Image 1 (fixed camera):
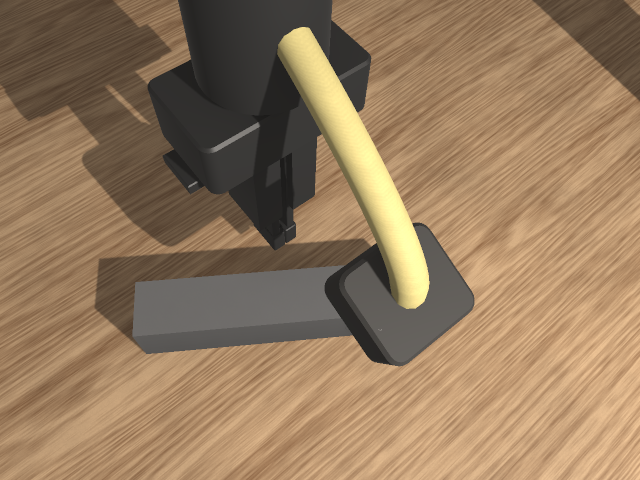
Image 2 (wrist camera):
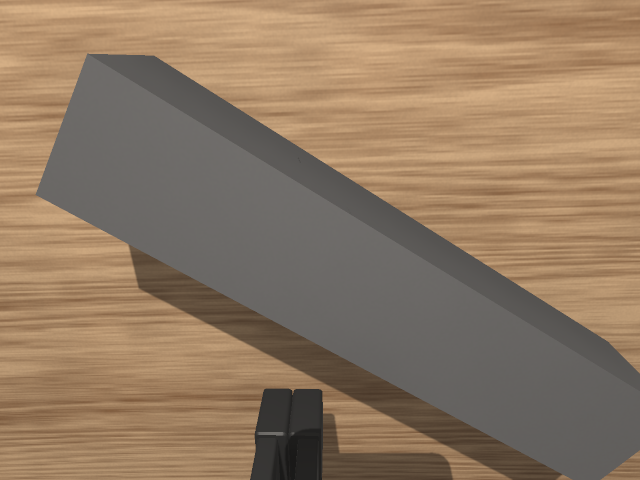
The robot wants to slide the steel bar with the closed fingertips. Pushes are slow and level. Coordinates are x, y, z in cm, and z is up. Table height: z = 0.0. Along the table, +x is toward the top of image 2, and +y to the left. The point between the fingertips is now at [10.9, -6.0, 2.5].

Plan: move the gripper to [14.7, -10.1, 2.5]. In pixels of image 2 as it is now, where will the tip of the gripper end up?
[457, 305]

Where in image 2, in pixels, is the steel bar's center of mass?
[383, 284]

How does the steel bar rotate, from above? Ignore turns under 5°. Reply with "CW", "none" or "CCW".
CCW

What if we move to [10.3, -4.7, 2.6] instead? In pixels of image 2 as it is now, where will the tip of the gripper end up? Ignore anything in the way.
[250, 435]

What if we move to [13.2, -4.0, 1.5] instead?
[227, 329]
